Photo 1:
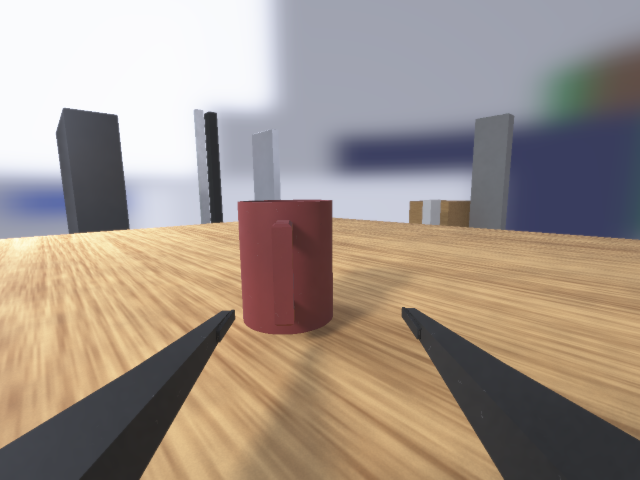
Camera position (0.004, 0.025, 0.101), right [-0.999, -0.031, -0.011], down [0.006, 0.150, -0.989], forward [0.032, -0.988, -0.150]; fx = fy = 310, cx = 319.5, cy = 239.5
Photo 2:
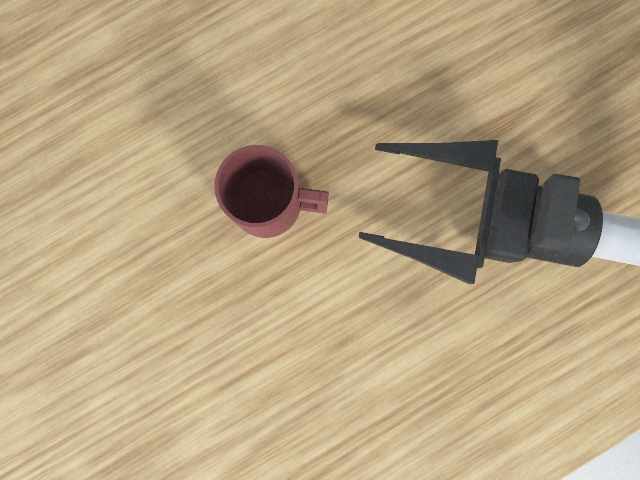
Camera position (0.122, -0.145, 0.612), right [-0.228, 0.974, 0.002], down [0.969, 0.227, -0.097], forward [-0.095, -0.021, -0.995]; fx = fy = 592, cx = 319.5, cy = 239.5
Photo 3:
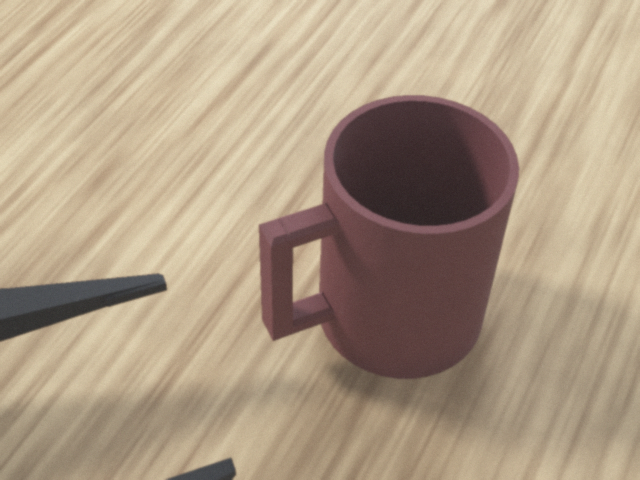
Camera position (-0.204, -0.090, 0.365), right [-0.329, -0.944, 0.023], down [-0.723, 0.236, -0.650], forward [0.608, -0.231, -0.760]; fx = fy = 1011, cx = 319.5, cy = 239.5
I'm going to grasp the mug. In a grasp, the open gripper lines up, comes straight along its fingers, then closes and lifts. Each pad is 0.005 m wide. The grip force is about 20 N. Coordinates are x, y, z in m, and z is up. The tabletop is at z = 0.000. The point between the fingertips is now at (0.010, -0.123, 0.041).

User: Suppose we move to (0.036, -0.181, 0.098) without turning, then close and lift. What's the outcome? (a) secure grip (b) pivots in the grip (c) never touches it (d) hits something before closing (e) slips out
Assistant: c

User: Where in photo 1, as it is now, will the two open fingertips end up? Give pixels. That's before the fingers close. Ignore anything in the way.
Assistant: (218, 198) and (344, 197)

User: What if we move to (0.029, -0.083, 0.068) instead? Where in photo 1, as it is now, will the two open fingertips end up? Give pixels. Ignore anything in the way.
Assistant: (146, 287) and (375, 283)

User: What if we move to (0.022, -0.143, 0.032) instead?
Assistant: (225, 316) and (371, 314)

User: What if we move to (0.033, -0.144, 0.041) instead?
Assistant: (205, 299) and (351, 297)

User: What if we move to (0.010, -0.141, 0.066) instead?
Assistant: (242, 258) and (395, 256)
